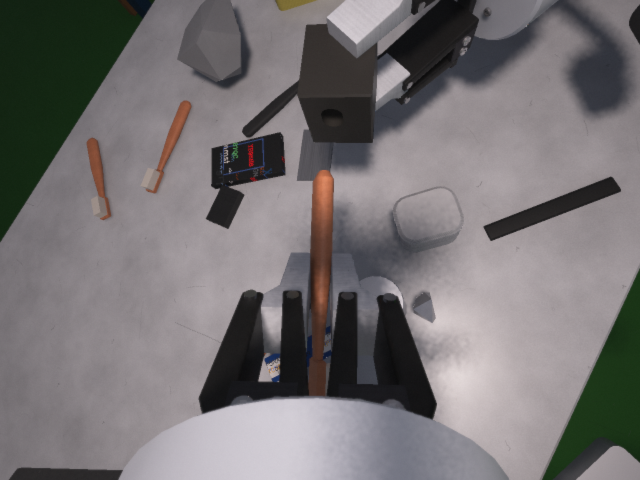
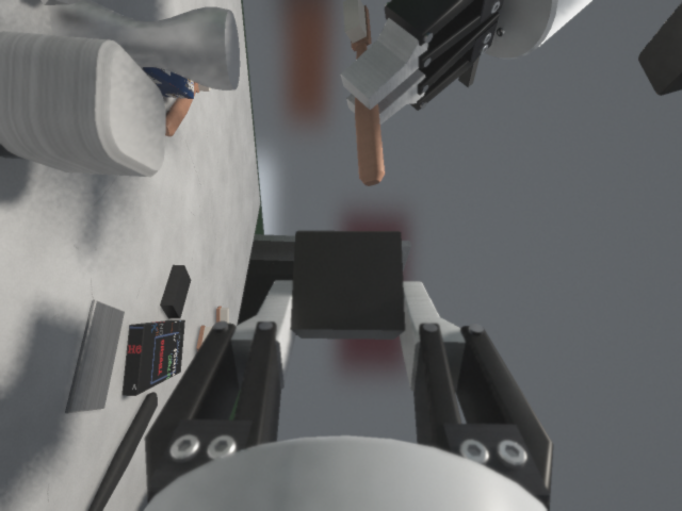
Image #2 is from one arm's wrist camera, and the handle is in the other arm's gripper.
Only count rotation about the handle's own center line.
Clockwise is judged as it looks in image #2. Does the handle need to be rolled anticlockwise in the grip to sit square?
no

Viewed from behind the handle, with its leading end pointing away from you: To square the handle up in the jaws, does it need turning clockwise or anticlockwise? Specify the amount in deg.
19° anticlockwise

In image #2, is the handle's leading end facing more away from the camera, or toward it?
toward
